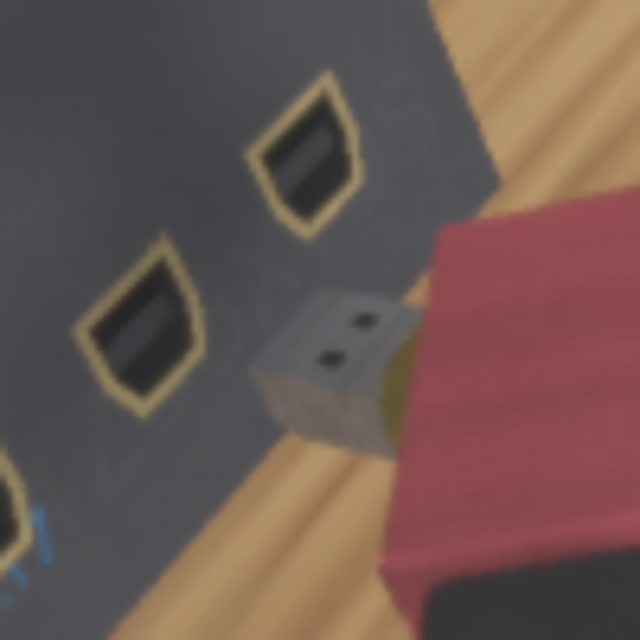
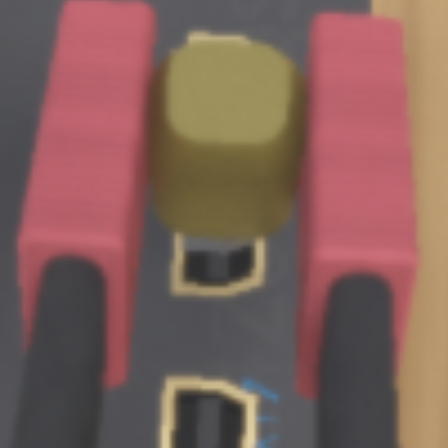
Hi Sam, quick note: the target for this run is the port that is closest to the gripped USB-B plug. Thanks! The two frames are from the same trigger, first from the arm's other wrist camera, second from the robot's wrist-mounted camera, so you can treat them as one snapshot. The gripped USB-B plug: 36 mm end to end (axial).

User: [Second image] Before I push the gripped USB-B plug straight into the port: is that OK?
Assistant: Yes. It's lined up and straight, so slide it straight in.
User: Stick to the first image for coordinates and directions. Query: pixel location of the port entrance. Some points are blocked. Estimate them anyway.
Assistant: [147, 333]
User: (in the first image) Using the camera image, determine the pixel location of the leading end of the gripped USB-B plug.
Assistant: [304, 368]
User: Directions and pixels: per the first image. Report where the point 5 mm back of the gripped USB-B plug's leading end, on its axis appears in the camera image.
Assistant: [361, 381]
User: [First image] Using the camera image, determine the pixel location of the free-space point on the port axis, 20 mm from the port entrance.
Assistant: [362, 383]
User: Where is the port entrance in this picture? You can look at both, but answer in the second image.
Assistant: [219, 249]
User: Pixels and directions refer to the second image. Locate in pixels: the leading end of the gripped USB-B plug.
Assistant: [221, 212]
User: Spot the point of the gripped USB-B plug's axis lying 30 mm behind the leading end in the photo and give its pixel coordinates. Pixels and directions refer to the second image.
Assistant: [226, 117]
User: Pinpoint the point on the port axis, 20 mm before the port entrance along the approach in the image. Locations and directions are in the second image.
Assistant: [222, 199]
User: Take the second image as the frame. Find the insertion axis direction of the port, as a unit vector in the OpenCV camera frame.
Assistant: [-0.02, 0.48, 0.88]
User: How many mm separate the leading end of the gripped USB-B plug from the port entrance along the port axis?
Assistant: 14.8 mm
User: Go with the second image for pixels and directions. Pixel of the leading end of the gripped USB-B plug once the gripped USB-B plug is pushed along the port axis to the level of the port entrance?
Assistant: [219, 248]
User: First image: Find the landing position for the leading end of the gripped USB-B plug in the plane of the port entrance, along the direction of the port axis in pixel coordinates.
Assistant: [148, 332]
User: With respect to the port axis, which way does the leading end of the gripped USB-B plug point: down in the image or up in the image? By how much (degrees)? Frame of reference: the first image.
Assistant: 0°
